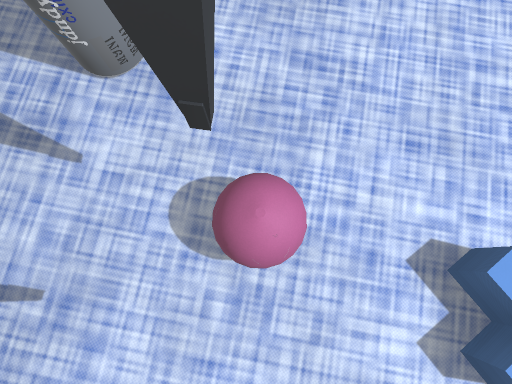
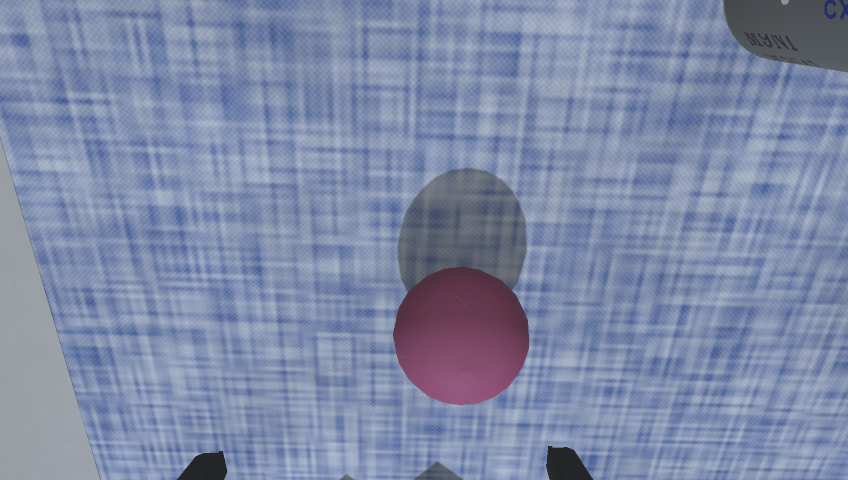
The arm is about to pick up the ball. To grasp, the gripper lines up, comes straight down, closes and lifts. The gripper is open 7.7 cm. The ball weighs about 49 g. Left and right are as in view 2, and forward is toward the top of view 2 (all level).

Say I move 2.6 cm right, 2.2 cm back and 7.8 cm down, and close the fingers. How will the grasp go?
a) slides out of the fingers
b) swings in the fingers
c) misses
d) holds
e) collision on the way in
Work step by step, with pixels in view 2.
Open fingertips: (366, 346) and (563, 343)
Their height above the table: 3.3 cm
Way in: clear.
The fingers overlap it by 2.1 cm from their tips.
Width at the pads: 5.1 cm
Once gripped, the pads press on it about 10° from head-on.
Weight: about 49 g
Center of mass: (460, 334), 0.1 cm horizontally from the middle of where it's gripped
The pads can hold that.
Answer: d
